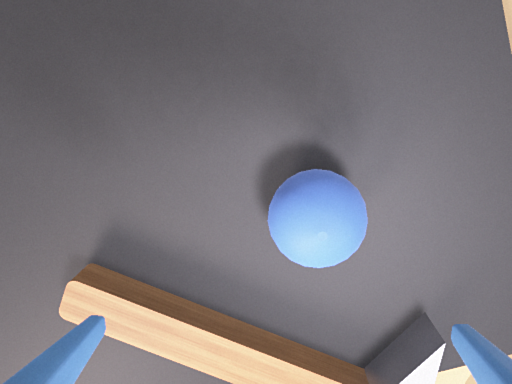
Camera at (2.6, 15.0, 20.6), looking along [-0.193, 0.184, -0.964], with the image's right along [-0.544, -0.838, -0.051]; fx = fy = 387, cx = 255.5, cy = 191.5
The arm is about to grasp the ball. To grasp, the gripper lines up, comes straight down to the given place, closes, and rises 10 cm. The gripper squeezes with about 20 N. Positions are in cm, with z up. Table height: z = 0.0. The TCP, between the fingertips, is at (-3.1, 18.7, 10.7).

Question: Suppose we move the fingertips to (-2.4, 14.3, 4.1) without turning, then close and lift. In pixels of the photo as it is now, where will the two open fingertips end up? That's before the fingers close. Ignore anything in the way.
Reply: (235, 177) and (471, 178)

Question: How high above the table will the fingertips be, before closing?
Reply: 4.1 cm

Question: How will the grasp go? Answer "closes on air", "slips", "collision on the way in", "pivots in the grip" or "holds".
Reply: closes on air

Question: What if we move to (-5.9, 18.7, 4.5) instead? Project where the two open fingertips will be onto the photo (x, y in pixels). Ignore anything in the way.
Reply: (199, 290) and (419, 295)

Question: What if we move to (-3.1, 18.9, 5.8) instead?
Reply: (151, 257) and (395, 261)

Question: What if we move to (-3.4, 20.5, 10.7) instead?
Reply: (66, 358) and (398, 368)
